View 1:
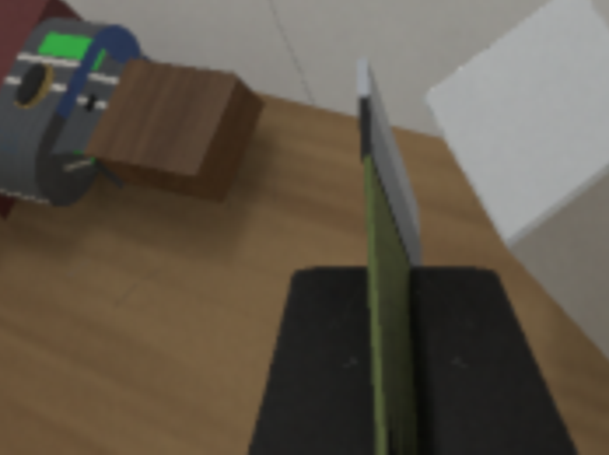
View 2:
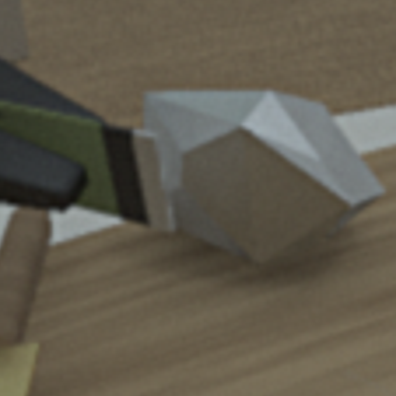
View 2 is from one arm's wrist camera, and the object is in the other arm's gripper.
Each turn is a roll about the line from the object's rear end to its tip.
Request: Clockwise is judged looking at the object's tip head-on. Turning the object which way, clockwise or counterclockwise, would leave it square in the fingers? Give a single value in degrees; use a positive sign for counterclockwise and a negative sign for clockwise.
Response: 15

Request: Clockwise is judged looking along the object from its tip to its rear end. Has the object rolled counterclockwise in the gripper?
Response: No
